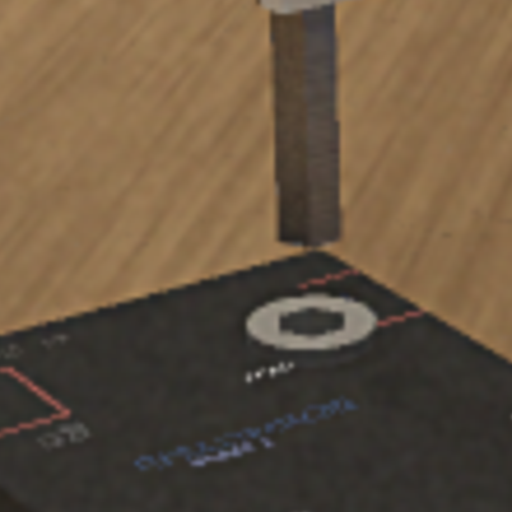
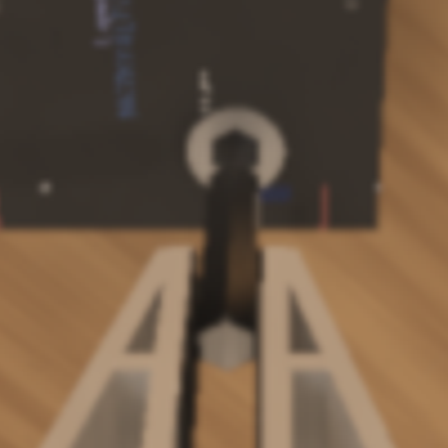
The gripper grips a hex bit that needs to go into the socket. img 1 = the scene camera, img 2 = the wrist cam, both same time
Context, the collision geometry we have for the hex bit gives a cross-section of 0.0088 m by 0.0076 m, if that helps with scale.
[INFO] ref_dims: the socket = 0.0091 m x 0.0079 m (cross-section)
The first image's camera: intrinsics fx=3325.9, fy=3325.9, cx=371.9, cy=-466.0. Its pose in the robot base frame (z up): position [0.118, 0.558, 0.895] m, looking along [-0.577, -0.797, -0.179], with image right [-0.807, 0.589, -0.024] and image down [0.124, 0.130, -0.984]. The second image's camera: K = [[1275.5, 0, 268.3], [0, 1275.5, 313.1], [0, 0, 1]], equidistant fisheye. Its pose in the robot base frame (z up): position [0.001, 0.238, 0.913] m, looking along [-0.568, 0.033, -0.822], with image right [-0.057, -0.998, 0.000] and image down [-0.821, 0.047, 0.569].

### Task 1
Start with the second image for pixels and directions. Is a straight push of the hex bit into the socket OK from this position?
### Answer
Yes. It's lined up and straight, so guide it straight in.
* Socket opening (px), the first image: (311, 322)
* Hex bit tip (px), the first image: (309, 236)
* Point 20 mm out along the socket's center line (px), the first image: (307, 163)
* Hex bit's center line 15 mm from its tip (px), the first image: (305, 116)
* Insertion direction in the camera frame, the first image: [0.02, 0.98, 0.18]
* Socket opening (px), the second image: (235, 152)
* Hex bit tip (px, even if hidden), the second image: (234, 185)
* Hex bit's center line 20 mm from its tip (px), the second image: (230, 254)
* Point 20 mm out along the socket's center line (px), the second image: (232, 215)
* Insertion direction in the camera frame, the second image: [0.00, -0.57, 0.82]
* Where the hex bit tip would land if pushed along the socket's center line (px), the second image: (235, 152)
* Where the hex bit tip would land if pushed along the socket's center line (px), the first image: (311, 322)
